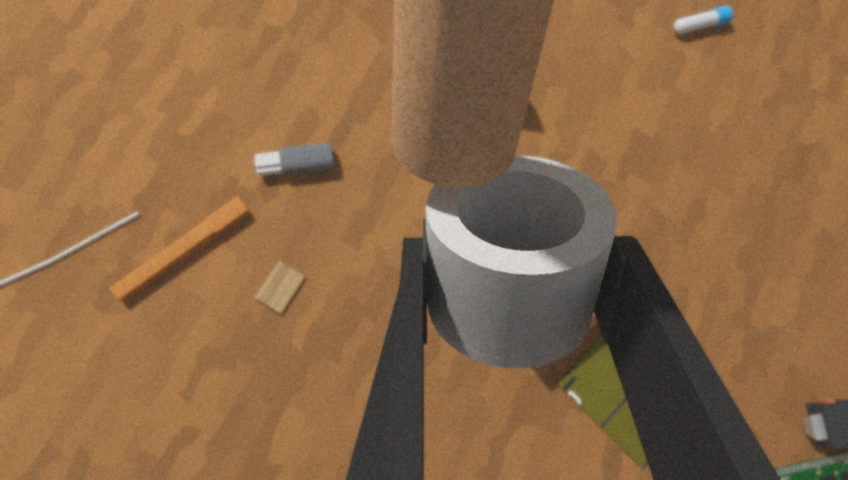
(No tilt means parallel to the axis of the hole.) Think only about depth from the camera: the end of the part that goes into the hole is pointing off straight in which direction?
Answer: Away from the camera
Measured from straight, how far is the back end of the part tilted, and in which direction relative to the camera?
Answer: 10.4°, toward the camera
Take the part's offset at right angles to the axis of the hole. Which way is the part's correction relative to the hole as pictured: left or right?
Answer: Right
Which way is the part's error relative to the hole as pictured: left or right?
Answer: Left
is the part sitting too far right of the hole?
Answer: no
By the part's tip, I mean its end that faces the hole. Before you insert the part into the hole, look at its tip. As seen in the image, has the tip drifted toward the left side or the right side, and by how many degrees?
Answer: The left side, 5.2 degrees
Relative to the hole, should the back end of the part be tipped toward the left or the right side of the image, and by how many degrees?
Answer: Toward the left side, 5.2 degrees
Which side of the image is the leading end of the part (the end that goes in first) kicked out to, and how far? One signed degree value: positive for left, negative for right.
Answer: 5.2°
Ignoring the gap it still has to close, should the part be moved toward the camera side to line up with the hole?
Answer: Yes
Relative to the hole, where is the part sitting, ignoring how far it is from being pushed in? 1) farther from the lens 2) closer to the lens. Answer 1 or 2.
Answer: 1
